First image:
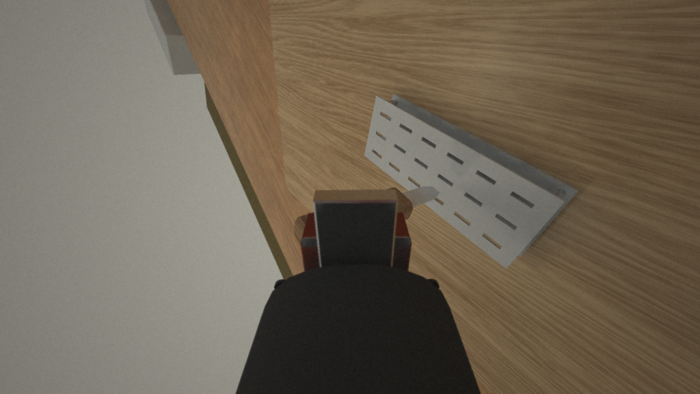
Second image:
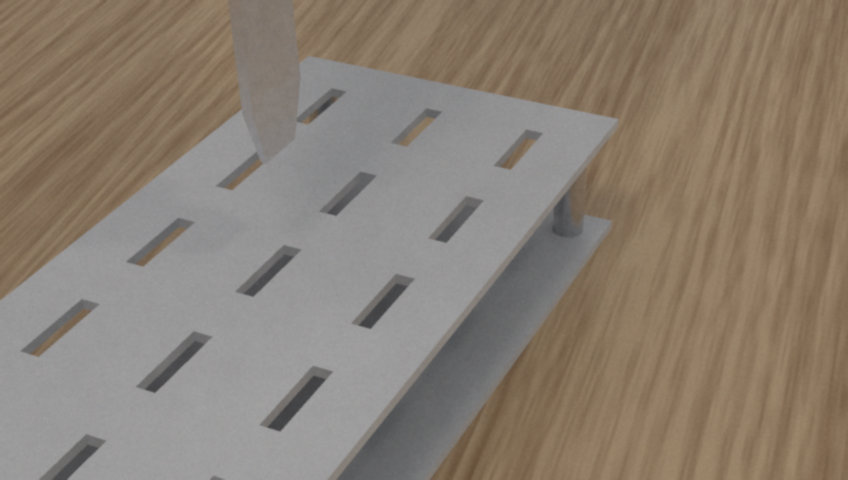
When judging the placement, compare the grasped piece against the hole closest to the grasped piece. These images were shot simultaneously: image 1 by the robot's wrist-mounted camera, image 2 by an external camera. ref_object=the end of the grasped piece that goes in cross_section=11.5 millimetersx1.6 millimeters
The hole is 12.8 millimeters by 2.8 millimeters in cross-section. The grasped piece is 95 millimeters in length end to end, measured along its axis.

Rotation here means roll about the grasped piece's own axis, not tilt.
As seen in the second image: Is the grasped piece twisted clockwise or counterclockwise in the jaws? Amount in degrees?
Clockwise, 14°
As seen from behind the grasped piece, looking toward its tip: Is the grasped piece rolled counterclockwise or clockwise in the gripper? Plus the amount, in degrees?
Clockwise, 14°
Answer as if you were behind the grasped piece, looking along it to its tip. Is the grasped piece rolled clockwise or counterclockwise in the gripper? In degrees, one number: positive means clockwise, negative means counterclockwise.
14
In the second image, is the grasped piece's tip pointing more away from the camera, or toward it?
Away
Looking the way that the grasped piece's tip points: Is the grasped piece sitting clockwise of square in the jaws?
Yes
